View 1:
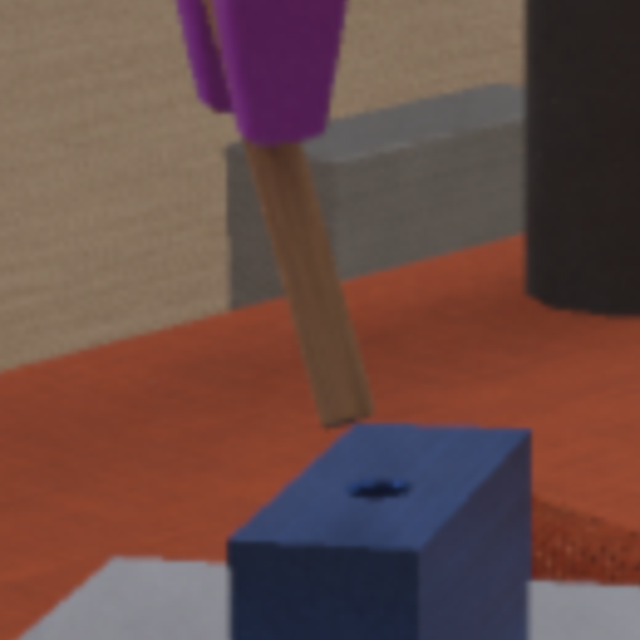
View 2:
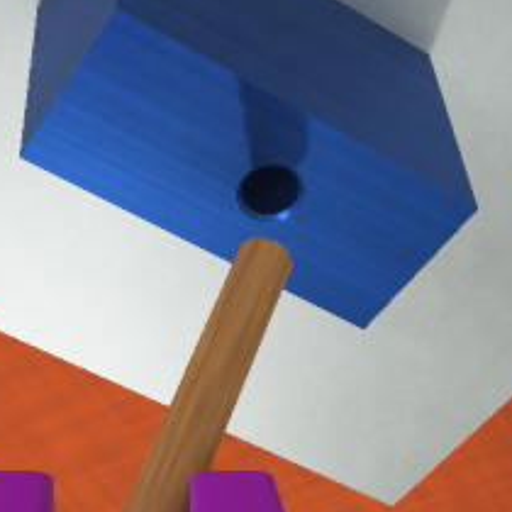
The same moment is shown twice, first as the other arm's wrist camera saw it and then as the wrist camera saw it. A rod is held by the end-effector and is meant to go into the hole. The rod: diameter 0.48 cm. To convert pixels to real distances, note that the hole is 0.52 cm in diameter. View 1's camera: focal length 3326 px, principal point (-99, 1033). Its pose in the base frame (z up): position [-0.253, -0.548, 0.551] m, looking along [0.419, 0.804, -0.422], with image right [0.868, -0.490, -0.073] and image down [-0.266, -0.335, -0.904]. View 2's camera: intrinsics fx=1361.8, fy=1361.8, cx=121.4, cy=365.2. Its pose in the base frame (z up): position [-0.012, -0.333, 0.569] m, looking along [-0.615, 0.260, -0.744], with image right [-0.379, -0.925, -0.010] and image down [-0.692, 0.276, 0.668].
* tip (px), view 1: (349, 422)
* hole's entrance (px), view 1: (378, 488)
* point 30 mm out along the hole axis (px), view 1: (374, 141)
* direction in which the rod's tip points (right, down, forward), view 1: [0.28, 0.96, 0.09]
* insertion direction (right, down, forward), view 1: [0.07, 0.90, 0.42]
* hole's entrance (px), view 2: (270, 193)
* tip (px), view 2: (266, 255)
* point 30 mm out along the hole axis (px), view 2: (299, 430)
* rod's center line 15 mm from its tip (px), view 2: (211, 384)
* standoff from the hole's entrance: 6.0 mm
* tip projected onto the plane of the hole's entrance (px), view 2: (261, 215)
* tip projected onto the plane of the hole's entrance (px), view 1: (351, 489)
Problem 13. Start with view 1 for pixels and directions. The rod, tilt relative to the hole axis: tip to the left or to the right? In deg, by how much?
14° right
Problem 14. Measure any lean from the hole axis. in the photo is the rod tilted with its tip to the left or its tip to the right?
right
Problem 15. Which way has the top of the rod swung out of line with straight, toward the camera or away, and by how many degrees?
Away from the camera, 18°
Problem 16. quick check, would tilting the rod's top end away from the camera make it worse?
yes
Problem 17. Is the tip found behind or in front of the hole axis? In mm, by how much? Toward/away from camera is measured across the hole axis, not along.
0.0 mm
